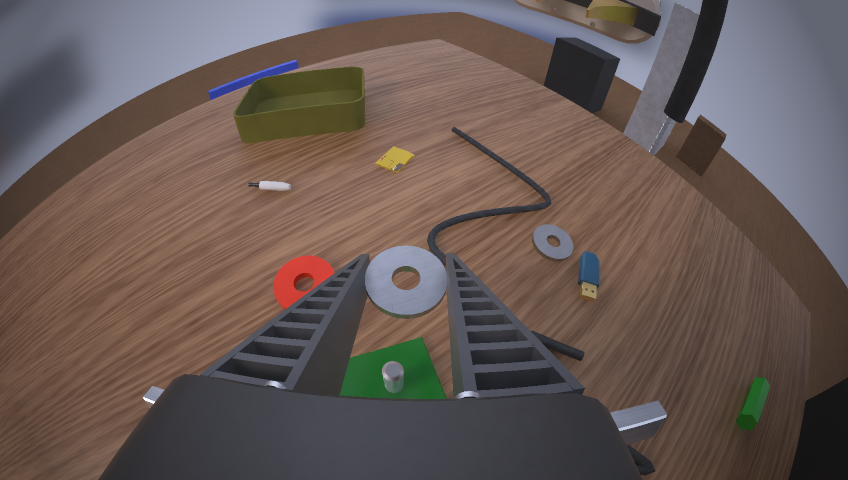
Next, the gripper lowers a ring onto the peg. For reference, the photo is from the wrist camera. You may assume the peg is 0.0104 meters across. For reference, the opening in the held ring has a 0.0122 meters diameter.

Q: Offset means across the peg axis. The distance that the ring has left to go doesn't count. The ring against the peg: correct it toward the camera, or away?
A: toward the camera
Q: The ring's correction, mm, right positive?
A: -6.5 mm
